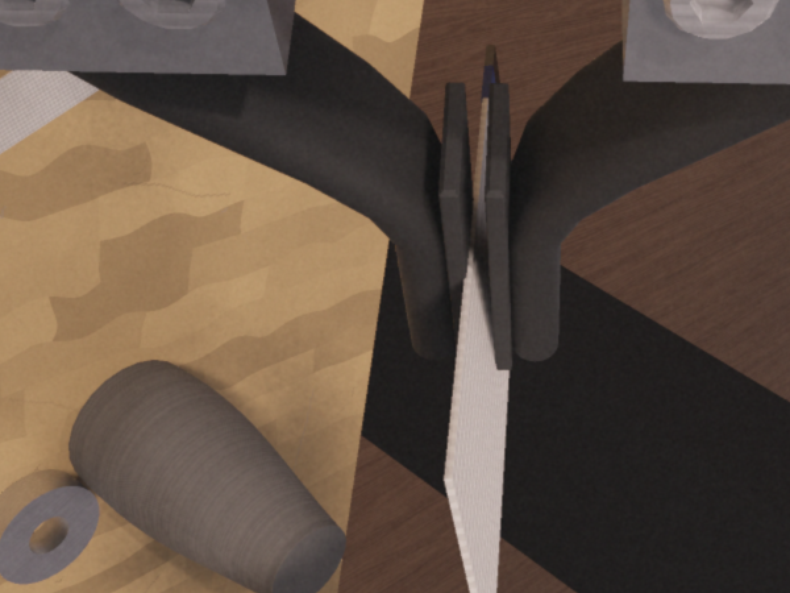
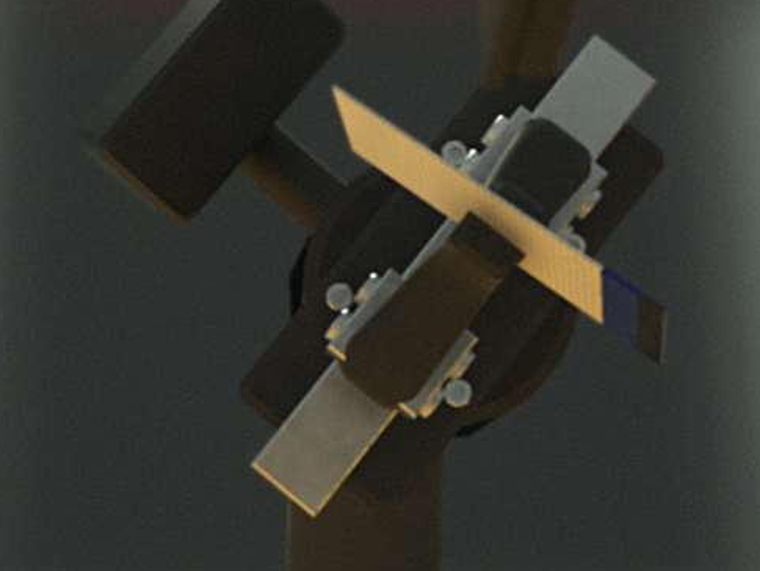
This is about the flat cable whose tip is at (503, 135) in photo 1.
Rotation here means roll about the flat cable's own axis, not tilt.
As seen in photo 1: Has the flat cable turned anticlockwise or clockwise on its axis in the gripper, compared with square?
anticlockwise
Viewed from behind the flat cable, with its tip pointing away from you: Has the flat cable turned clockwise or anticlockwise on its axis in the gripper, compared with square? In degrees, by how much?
anticlockwise, 6°
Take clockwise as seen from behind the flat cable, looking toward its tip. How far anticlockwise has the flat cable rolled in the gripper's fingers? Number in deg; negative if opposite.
6
